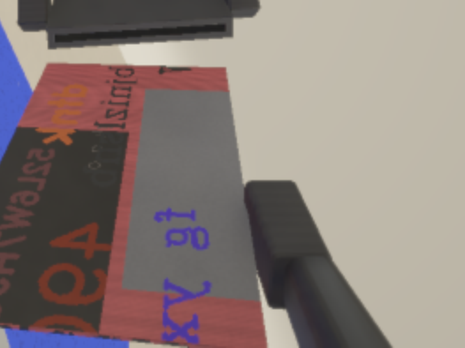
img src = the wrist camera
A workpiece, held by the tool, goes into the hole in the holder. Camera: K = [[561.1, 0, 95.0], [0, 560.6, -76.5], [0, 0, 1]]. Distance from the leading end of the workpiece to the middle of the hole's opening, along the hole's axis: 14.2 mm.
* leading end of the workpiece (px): (134, 65)
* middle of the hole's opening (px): (139, 33)
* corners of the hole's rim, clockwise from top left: (54, 35), (225, 24), (226, 31), (55, 42)
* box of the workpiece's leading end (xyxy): [51, 62, 221, 69]
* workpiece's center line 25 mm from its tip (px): (126, 113)
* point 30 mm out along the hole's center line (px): (146, 80)
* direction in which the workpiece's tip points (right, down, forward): [0.15, -0.25, 0.96]
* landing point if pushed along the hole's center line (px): (132, 45)

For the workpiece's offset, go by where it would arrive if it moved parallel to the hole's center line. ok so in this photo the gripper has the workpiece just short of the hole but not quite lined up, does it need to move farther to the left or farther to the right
farther to the right

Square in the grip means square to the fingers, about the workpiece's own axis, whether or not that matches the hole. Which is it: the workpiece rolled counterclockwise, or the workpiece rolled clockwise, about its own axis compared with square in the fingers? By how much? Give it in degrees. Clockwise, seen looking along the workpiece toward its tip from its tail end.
counterclockwise, 2°

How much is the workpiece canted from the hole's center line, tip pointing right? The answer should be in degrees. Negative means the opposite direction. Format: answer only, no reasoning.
8

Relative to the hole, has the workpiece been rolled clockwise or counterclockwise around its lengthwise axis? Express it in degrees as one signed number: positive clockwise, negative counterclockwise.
2

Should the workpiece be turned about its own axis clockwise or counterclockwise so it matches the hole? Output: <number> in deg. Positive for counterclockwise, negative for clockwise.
2

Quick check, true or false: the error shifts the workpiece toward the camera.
False
